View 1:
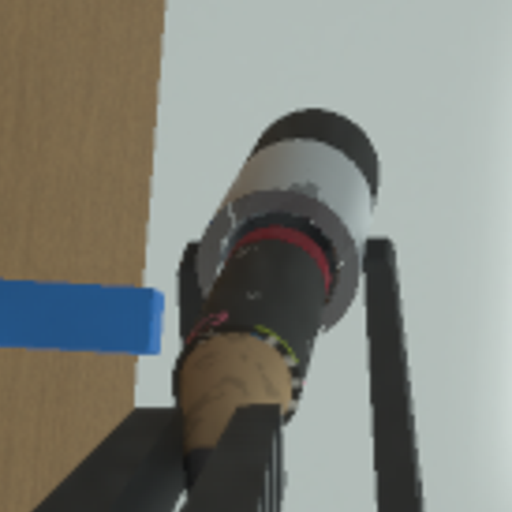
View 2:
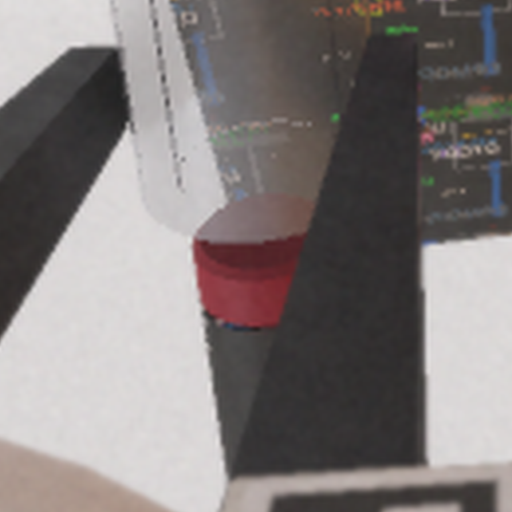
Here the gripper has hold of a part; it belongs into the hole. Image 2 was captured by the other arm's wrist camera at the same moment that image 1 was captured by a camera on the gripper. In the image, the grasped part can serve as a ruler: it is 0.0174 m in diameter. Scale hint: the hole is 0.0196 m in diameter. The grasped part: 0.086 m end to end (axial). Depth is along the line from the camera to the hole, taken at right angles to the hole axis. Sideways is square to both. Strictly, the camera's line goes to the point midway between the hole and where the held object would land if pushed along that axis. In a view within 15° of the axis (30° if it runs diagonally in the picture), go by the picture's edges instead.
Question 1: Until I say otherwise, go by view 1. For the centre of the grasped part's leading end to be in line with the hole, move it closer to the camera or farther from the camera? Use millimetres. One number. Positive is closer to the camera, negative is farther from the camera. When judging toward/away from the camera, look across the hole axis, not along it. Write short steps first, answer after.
View 1: leading end at (278, 275), hole at (278, 268)
View 2: leading end at (263, 229), hole at (262, 170)
Let g be the gap along the axis, d the offset away from view 1's camera, and s the offset to the right in view 1
s ≈ 0.3 mm
In view 1 it looks 1.1 mm out along the axis: 0.31 g + 0.95 d = 1.1
In view 2 it looks 7.1 mm out along the axis: 0.83 g + 0.54 d + 0.12 s = 7.1
Solving: g = 9.8 mm, d = -2.1 mm
Answer: -2.1

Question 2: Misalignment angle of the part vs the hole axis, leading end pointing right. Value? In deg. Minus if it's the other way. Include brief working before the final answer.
Leading end at (278, 275)
50 mm back along its center line: (237, 382)
If it were straight, that would be at (237, 382)
The difference has a component of 0.0 px right
At about 7.48 px/mm, that's 0.0 / 7.48 = 0.0 mm
Its rear end leans asin(0.0 / 50) = 0° that way
Answer: 0

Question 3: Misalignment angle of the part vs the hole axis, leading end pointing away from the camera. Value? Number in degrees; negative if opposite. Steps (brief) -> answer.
If it were straight, the part would be seen about 18° from end-on
It's seen about 18° from end-on
Its rear end leans 18 - 18 = 0°
Answer: 0
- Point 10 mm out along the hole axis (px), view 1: (271, 285)
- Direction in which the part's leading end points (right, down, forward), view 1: [-0.05, -0.29, 0.95]
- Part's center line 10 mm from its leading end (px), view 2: (272, 295)
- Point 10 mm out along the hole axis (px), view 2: (271, 239)
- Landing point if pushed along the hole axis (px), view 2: (255, 163)
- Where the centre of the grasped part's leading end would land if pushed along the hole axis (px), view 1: (284, 258)

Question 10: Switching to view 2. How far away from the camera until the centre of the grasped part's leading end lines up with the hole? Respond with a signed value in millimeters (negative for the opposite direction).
-1.9

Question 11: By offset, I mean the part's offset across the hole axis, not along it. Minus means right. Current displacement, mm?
0.7 mm

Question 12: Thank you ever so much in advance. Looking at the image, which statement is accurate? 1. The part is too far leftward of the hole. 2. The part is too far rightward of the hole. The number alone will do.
1
